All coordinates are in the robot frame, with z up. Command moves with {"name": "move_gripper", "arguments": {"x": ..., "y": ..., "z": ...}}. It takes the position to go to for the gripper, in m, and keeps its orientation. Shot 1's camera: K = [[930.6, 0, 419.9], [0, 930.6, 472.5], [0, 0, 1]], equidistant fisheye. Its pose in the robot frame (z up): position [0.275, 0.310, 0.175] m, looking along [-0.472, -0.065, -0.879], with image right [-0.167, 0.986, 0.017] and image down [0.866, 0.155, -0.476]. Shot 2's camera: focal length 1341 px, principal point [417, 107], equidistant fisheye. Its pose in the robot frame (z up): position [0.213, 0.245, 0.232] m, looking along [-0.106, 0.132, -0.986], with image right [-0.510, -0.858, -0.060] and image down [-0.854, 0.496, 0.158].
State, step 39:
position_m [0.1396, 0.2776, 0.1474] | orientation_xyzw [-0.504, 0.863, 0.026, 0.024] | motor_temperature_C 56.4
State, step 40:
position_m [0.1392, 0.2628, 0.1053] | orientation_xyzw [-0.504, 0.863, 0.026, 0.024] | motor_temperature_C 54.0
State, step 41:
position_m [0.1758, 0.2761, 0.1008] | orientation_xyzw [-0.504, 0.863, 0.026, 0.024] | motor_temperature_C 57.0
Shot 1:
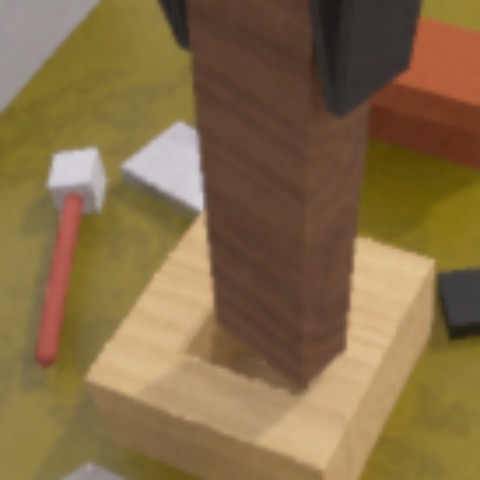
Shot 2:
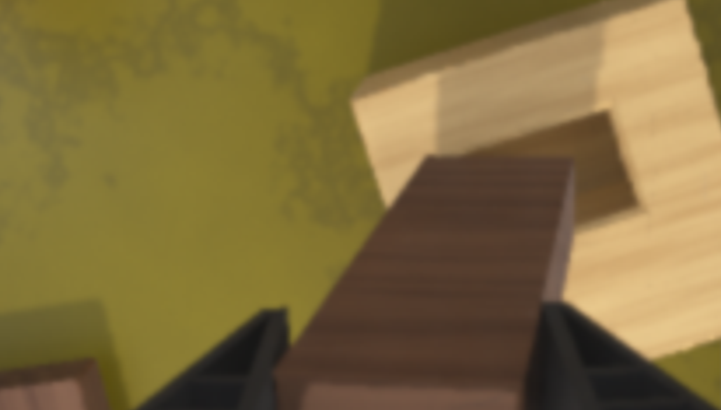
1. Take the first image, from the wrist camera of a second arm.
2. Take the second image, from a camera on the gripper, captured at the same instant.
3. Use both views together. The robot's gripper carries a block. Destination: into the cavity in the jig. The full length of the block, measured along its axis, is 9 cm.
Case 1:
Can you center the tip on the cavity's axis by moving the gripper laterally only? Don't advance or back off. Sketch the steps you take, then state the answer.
Now at [0.1758, 0.2761, 0.1008]
Move by [-0.0032, -0.0061, 0.0000]
x: 0.1758 - 0.0032 = 0.1726
y: 0.2761 - 0.0061 = 0.2700
z: 0.1008 + 0.0000 = 0.1008
Answer: {"name": "move_gripper", "arguments": {"x": 0.1726, "y": 0.2700, "z": 0.1008}}
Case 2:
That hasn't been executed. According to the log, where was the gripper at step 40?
[0.1392, 0.2628, 0.1053]
